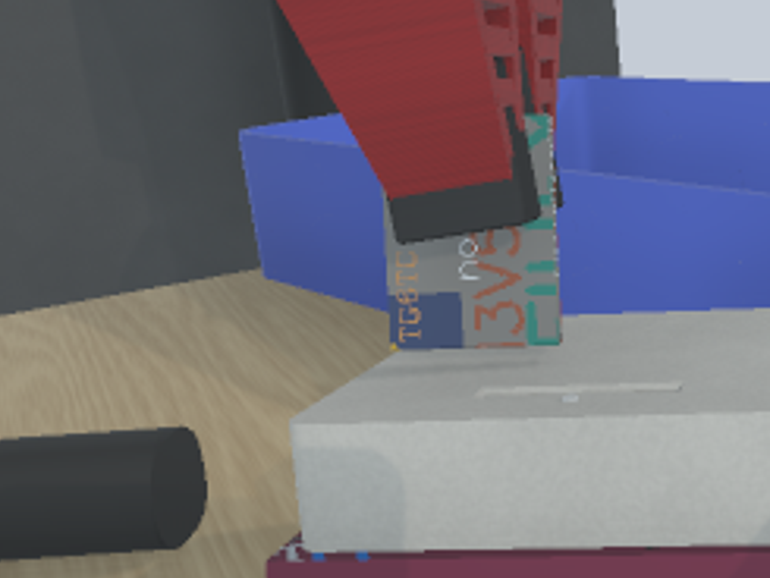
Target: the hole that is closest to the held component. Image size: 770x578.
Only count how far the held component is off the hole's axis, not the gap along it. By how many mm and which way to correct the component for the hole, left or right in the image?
12.8 mm right
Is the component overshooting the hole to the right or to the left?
left
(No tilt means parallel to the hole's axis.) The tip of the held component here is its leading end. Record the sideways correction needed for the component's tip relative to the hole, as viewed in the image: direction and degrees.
Right, 1.9°
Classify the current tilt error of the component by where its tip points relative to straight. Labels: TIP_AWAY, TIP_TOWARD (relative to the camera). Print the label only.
TIP_TOWARD
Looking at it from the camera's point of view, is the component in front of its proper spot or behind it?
behind
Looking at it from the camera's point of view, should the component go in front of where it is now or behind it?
front
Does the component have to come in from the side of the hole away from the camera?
Yes
